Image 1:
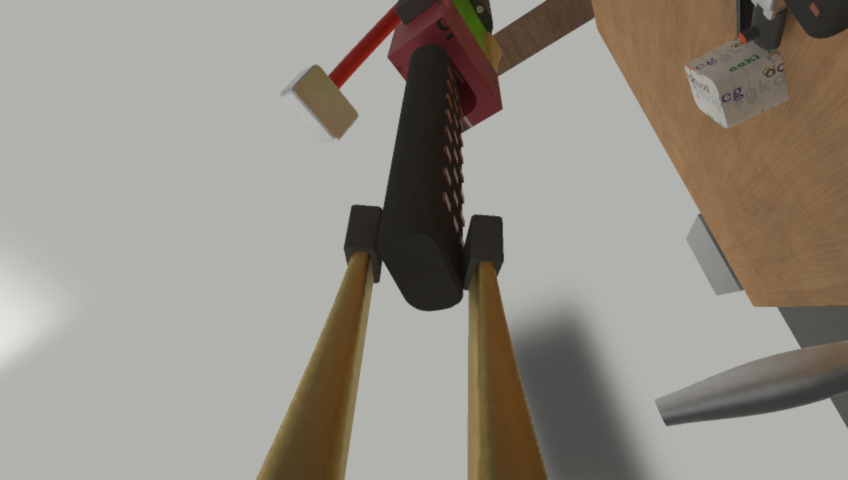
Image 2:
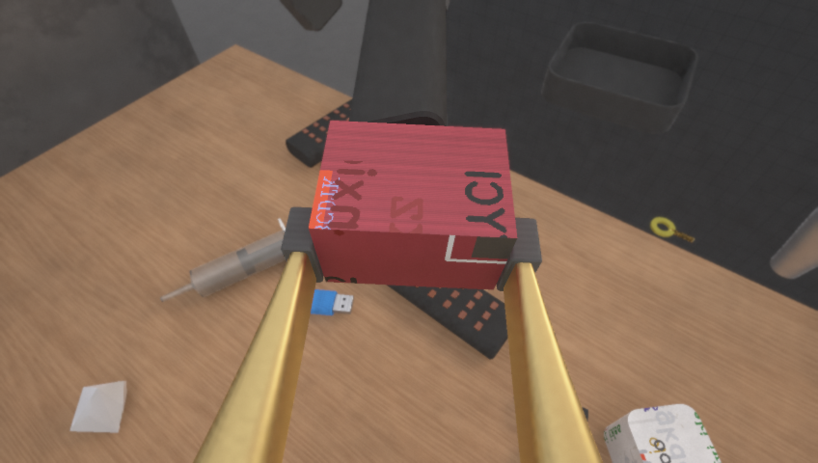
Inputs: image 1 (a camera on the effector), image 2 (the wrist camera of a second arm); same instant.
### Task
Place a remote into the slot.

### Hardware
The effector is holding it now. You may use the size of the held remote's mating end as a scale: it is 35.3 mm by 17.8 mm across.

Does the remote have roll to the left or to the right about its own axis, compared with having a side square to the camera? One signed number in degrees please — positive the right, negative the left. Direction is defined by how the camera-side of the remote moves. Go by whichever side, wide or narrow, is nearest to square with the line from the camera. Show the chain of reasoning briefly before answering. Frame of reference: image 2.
Across its tip, its midline runs from (352, 146) to (441, 130)
Square to the camera, that would run from (348, 134) to (442, 143)
So it's rolled about 22° to the left
Answer: -22
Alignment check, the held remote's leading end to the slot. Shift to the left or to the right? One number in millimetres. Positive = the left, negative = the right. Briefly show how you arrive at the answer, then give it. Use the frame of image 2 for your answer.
Tip at (396, 138), slot at (418, 157)
Gap along the axis ≈ 8.2 mm
Pushed straight in, it lands at (394, 156)
Its miss has a component of 24.1 px to the left
Scale that way ≈ 2.95 px/mm
Offset = 24.1 / 2.95 = 8.2 mm
Answer: -8.2
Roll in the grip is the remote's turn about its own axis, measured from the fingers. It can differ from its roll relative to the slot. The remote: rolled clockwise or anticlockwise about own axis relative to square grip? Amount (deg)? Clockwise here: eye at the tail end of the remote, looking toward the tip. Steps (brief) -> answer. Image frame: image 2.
Across its tip, its midline runs from (352, 146) to (441, 130)
Square in the fingers, that would run from (362, 157) to (434, 117)
So it's rolled about 22° anticlockwise
Answer: anticlockwise, 22°
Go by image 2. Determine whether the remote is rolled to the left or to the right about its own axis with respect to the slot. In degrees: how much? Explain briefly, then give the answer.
Across its tip, its midline runs from (352, 146) to (441, 130)
Matched to the slot, that would run from (349, 136) to (442, 141)
So it's rolled about 18° to the left
Answer: left, 18°
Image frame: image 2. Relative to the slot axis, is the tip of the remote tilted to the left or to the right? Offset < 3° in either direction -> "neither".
neither
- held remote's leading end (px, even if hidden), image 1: (436, 81)
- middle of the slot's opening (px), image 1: (446, 87)
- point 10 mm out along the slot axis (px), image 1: (445, 96)
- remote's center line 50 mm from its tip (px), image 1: (432, 139)
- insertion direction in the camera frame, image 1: [0.05, -0.71, 0.71]
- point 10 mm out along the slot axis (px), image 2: (419, 135)
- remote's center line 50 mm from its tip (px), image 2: (403, 51)
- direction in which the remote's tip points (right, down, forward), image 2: [-0.04, 0.84, -0.54]
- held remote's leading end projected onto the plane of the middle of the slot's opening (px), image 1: (436, 73)
